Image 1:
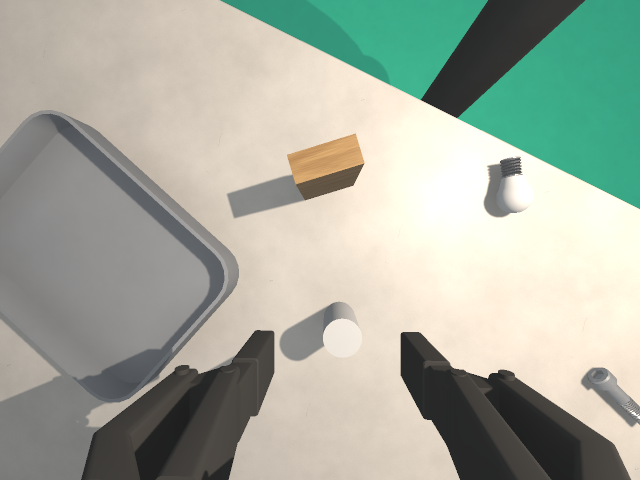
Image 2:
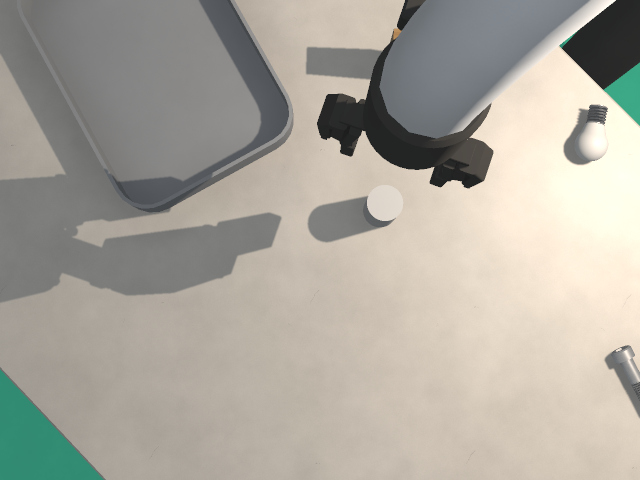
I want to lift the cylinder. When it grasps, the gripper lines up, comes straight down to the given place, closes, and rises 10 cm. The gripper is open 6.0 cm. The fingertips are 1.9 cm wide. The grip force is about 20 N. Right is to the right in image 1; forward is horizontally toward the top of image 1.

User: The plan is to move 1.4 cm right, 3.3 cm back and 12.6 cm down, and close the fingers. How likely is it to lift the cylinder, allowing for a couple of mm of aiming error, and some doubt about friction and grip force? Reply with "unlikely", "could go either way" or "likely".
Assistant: likely

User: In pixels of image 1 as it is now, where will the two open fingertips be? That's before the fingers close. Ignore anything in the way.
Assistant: (314, 334) and (380, 335)
